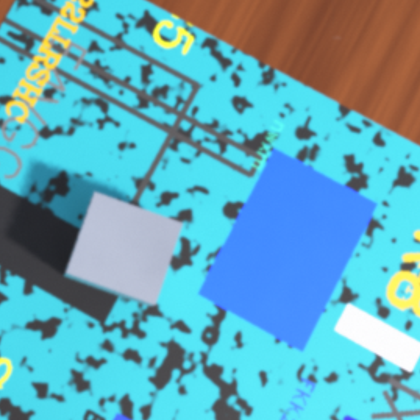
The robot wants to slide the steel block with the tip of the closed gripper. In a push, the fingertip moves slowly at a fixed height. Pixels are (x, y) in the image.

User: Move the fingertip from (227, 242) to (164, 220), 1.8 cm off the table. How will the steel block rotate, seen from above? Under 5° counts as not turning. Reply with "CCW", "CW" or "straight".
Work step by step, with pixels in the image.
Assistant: In the image, it goes mostly left.
The center of mass is at (121, 250).
The push's line passes above the center of mass.
Pushing left, above the center of mass, turns it counterclockwise.
Answer: CCW
